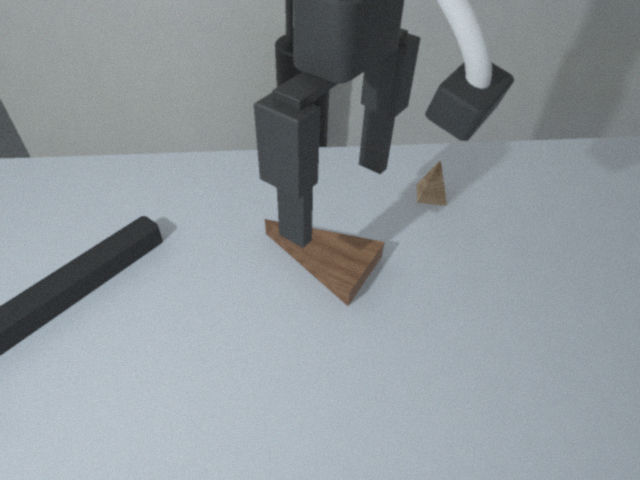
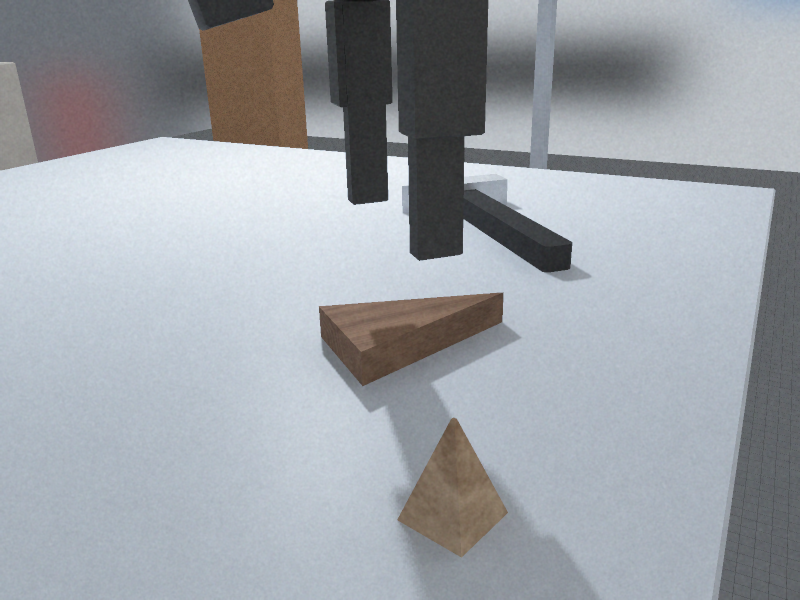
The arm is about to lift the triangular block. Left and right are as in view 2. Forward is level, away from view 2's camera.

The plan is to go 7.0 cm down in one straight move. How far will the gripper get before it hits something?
All the way
